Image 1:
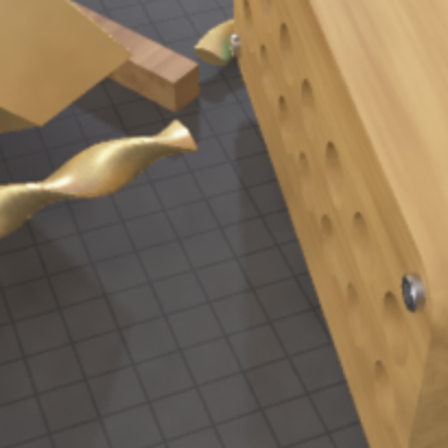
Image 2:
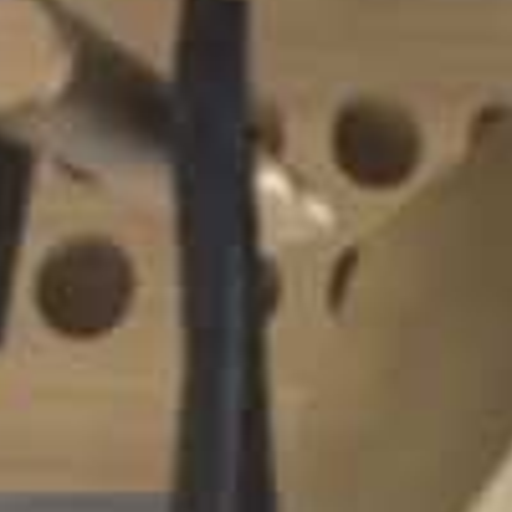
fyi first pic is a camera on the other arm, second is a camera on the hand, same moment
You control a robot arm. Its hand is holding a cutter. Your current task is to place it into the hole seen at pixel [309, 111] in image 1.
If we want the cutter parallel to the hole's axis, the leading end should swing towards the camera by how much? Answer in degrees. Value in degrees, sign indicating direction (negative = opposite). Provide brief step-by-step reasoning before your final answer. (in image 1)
If it were straight, the cutter would be seen about 84° from end-on
It's seen about 72° from end-on
Its tail end leans 84 - 72 = 12° closer to the camera, so its leading end points farther from the camera
Answer: 12
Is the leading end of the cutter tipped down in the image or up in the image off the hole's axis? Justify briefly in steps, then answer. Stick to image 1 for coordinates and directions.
Leading end at (185, 136)
30 mm back along its center line: (20, 203)
If it were straight, that would be at (5, 161)
The difference has a component of 42.1 px down in the image
At about 6.24 px/mm, that's 42.1 / 6.24 = 6.7 mm
Its tail end leans asin(6.7 / 30) = 13° that way, so its leading end points up in the image
Answer: up
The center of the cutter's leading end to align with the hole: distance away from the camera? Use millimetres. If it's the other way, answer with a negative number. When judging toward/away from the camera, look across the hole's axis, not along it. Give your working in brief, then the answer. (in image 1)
Leading end at (185, 136), hole at (309, 111)
Gap along the axis ≈ 20.5 mm
Pushed straight in, it lands at (302, 120)
Its miss has a component of 8.3 px farther from the camera
Scale that way ≈ 1.24 px/mm
Offset = 8.3 / 1.24 = 6.7 mm
Answer: -6.7
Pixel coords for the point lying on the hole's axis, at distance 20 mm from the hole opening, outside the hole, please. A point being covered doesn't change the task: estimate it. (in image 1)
(191, 128)
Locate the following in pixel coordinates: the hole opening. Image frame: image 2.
(232, 288)
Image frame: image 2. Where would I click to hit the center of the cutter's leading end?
(293, 220)
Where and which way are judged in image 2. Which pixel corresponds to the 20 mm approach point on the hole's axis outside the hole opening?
(248, 277)
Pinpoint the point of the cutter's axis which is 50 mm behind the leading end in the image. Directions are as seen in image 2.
(155, 140)
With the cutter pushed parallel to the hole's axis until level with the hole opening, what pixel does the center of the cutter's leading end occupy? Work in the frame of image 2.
(272, 237)
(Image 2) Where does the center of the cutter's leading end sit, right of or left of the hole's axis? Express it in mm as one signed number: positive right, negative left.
4.3
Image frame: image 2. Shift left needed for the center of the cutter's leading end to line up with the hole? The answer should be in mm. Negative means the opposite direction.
4.3
